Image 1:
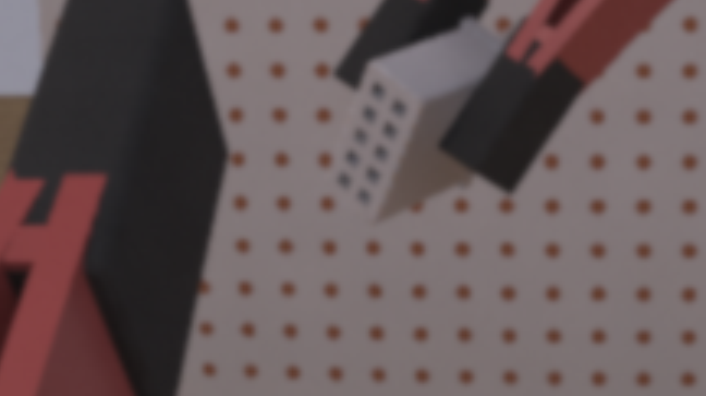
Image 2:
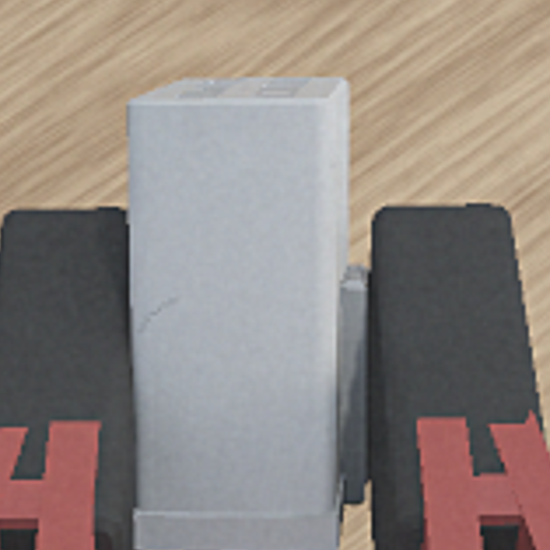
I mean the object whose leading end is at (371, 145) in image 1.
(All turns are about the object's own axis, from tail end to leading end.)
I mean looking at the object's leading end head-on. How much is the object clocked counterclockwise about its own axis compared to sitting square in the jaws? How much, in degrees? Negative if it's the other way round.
-5

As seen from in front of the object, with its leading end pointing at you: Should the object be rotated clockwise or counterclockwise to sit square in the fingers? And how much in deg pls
counterclockwise, 5°

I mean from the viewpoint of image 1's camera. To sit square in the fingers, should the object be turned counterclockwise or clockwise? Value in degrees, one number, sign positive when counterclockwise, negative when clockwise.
+5

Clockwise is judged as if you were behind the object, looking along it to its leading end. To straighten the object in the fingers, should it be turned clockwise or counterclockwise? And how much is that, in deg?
clockwise, 5°
